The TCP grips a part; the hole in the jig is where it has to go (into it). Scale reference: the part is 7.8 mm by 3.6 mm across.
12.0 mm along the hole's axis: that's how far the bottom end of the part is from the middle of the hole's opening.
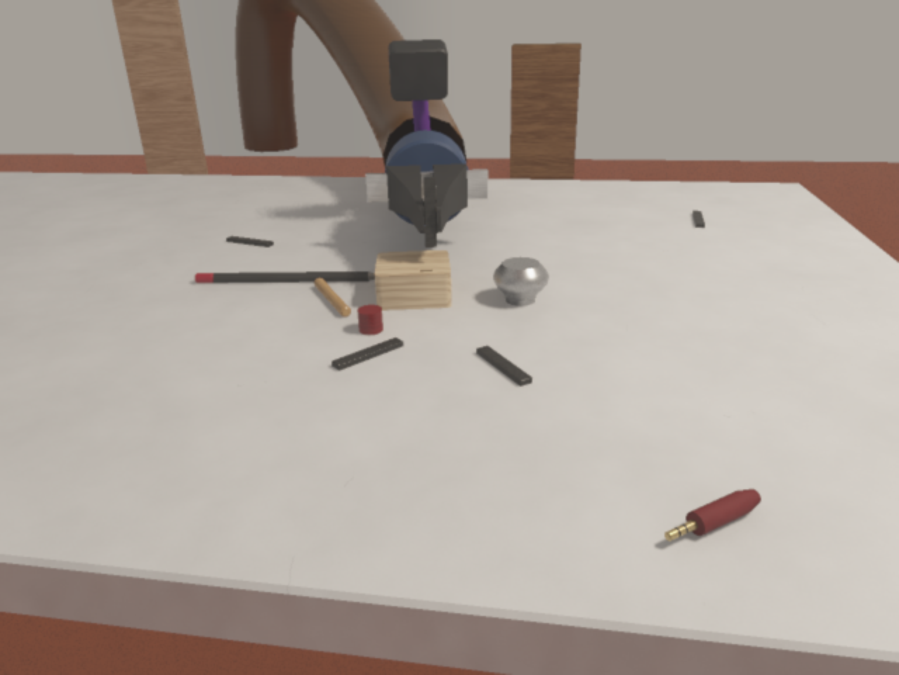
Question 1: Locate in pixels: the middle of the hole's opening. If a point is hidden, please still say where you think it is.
x=425, y=270
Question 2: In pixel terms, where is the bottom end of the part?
x=431, y=246
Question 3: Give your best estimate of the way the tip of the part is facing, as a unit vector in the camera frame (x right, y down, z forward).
[0.01, 0.96, 0.27]
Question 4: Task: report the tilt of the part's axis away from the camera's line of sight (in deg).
82
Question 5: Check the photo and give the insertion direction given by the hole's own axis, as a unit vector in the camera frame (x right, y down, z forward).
[0.02, 0.90, 0.43]
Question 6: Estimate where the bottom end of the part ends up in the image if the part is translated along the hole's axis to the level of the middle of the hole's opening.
x=431, y=264
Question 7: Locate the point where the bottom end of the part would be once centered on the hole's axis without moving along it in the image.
x=425, y=252
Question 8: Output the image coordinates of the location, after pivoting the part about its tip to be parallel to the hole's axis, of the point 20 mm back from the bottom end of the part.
x=429, y=217
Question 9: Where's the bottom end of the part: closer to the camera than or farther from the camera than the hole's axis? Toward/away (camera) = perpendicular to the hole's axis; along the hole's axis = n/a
farther
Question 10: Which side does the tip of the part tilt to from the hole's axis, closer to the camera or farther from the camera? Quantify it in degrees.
10° closer
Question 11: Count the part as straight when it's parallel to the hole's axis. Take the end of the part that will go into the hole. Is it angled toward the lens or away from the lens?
Toward the lens
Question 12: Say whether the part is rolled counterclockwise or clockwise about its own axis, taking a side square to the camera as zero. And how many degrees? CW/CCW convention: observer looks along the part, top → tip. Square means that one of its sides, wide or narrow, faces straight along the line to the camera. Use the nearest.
Can't tell exactly from this view: probably between 22° clockwise and 33° counterclockwise. A closer look or another angle would help.
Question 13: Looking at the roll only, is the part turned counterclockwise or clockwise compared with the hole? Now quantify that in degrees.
Hard to tell from this view: somewhere between 6° clockwise and 49° counterclockwise. I'd look again from closer, or from another side.
